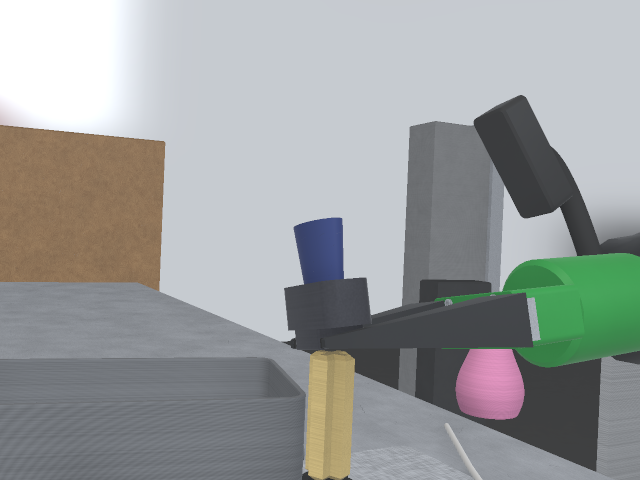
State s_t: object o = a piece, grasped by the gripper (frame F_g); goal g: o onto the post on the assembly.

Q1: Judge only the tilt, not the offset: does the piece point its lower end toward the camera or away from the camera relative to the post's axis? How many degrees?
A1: toward, 7°

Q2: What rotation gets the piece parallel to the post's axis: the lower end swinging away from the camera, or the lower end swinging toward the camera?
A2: away

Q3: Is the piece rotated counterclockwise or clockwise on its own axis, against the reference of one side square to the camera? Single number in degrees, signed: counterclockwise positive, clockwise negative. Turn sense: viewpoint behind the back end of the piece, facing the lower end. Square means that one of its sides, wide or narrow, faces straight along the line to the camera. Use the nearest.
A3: +29

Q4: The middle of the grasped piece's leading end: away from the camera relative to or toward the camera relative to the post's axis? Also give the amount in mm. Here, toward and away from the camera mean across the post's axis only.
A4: Can't tell exactly from this view: somewhere between 3.0 mm toward and 8.0 mm away. I'd look again from closer, or from another side.

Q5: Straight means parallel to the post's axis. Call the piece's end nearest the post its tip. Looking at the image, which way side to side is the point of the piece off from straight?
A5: Right

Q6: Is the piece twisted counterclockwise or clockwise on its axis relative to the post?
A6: clockwise
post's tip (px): (332, 352)
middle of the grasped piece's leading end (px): (330, 347)
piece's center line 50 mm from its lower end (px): (318, 236)
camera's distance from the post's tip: 30.6 cm
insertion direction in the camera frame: [-0.04, 1.00, 0.01]
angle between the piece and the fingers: 90°
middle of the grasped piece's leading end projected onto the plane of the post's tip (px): (330, 353)
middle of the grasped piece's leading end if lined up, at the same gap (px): (332, 346)
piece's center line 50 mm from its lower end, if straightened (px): (335, 235)
